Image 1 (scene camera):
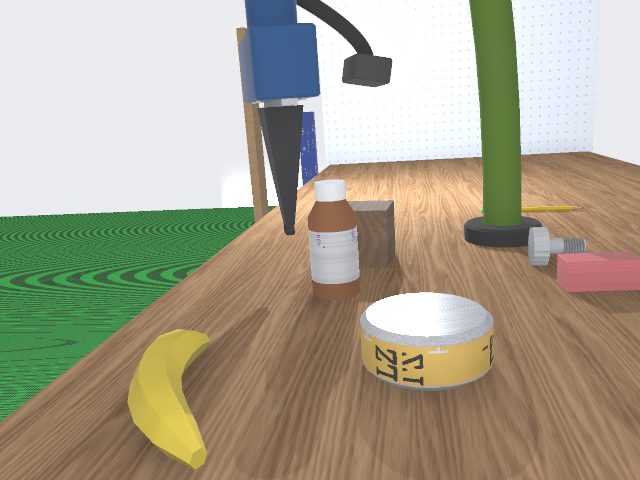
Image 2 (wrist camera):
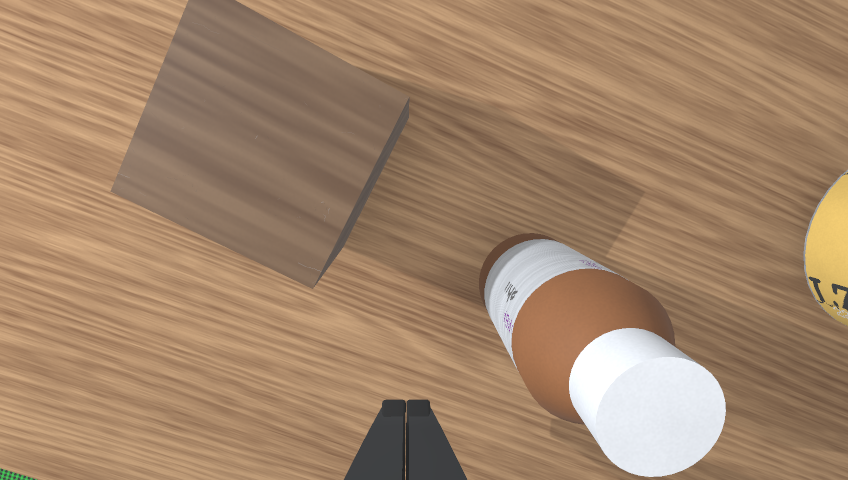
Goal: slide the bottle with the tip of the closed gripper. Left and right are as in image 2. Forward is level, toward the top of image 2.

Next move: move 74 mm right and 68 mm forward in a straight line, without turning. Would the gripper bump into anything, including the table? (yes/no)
yes
